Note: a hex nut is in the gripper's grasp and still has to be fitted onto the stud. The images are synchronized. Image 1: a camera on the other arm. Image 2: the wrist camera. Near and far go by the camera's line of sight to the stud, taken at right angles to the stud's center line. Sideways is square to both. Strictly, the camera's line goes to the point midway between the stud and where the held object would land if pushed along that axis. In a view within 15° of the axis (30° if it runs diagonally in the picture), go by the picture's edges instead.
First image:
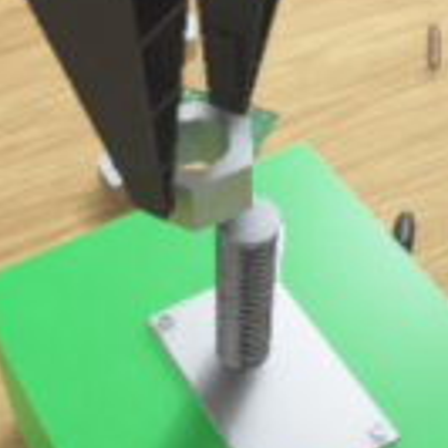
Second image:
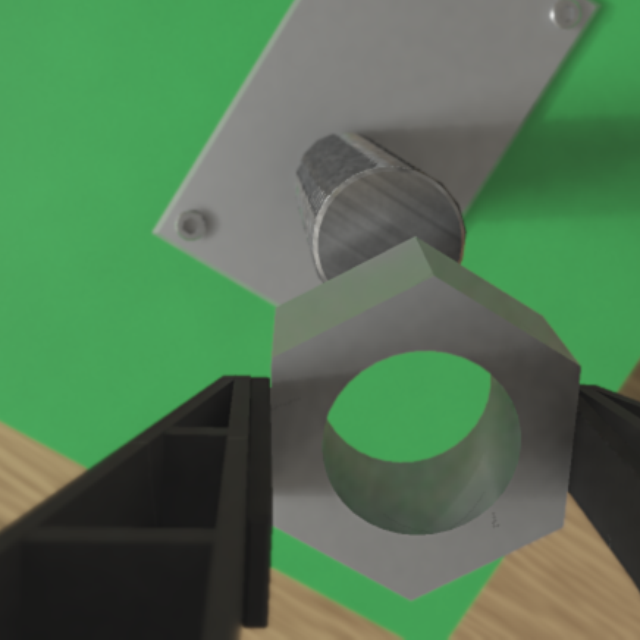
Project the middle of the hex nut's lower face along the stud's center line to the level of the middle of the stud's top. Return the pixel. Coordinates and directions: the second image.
(398, 368)
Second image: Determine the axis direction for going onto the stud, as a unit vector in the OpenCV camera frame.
[-0.09, -0.17, 0.98]
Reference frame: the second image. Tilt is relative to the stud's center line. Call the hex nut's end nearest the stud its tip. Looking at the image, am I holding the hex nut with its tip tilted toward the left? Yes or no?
No
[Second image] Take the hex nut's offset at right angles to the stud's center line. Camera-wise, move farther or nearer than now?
Nearer
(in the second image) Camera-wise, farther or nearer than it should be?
Farther
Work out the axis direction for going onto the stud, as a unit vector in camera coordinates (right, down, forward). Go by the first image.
[0.03, 0.61, 0.79]
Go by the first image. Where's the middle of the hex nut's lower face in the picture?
(196, 188)
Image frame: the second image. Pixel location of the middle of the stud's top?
(390, 243)
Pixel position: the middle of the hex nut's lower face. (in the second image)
(405, 383)
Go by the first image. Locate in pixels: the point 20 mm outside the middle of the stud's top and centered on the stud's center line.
(250, 170)
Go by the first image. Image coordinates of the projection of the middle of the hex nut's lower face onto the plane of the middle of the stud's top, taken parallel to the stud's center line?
(197, 202)
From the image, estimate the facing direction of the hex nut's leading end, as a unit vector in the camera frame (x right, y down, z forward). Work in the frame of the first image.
[0.07, 0.67, 0.74]
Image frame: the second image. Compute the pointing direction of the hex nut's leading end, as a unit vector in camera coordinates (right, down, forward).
[-0.05, -0.24, 0.97]
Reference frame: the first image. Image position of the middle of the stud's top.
(248, 218)
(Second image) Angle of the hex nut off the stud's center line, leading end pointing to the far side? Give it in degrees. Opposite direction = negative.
-2
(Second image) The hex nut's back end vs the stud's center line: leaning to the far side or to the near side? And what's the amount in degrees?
2° to the far side
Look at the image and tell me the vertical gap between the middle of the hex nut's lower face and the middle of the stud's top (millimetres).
5.9
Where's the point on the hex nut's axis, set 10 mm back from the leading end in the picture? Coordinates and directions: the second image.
(414, 417)
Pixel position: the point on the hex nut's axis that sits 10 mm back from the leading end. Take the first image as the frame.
(194, 162)
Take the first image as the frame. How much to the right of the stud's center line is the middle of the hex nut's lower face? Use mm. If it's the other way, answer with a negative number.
-15.0
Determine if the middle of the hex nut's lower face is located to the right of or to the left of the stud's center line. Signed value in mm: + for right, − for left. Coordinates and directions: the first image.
-15.0
